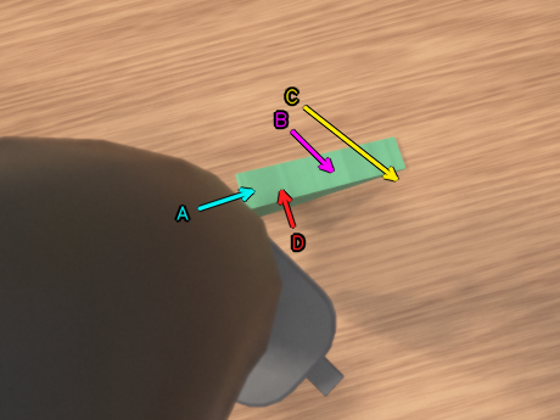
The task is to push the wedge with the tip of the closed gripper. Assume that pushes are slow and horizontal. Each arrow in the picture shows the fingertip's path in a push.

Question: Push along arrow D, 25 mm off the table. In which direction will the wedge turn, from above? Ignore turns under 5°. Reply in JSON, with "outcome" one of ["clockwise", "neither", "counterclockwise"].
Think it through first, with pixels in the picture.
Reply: The push goes from (292, 226) to (281, 192).
In the picture, it goes mostly up.
The center of mass is at (302, 180).
The push's line passes left of the center of mass.
Pushing up, left of the center of mass, turns it clockwise.
Answer: {"outcome": "clockwise"}
